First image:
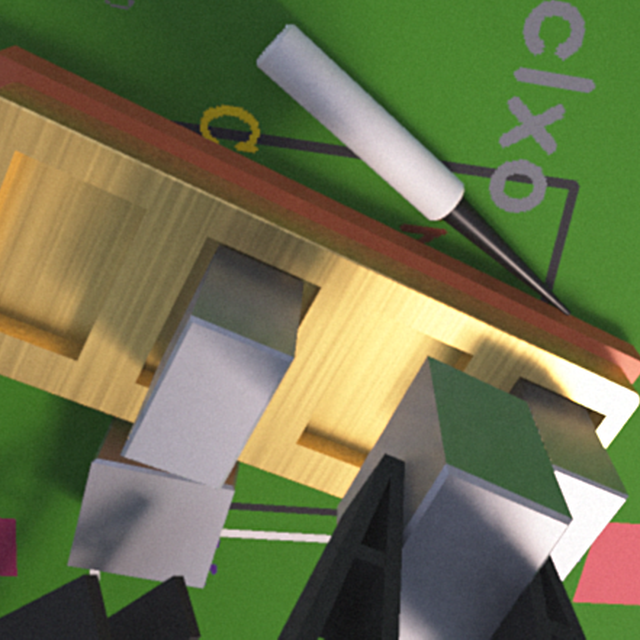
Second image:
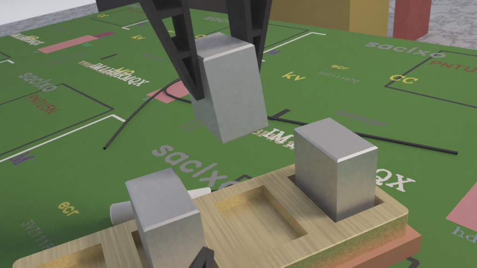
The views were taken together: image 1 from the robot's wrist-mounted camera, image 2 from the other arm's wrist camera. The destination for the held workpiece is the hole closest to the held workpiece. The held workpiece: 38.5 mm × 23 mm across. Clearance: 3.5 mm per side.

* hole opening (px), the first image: (383, 400)
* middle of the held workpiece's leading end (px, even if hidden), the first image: (430, 452)
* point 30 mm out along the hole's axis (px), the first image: (389, 473)
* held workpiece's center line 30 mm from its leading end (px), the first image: (444, 550)
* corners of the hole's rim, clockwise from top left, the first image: (374, 310), (474, 355), (392, 480), (295, 443)
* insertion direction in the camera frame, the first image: [-0.11, -0.39, 0.91]
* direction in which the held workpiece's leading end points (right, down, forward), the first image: [-0.09, -0.30, 0.95]
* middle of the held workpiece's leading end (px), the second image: (229, 122)
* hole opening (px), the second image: (258, 217)
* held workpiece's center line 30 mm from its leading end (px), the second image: (216, 63)
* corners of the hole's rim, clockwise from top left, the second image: (213, 202), (263, 185), (308, 233), (251, 257)
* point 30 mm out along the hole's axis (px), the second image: (253, 167)
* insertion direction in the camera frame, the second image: [0.10, 0.87, 0.48]
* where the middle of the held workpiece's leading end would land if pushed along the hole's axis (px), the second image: (239, 198)
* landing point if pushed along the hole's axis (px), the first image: (413, 341)
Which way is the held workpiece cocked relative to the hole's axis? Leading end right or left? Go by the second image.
right
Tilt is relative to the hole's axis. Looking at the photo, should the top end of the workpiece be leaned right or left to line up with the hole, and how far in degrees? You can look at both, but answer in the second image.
Right, 5°
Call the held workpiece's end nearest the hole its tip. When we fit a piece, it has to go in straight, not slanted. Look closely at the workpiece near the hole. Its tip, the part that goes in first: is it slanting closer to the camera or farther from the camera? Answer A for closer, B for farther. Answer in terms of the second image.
A
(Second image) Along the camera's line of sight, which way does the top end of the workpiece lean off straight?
Away from the camera
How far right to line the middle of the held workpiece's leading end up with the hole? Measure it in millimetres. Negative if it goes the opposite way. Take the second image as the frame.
8.7
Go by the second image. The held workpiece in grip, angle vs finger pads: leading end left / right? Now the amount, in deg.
0°
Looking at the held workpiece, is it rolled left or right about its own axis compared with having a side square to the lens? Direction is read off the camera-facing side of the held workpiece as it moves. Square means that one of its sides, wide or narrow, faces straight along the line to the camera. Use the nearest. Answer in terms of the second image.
right
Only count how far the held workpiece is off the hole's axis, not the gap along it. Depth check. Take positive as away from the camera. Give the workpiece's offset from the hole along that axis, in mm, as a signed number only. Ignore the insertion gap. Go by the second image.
+17.3
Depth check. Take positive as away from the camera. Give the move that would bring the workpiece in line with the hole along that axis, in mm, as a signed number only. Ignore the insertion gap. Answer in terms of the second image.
-17.3
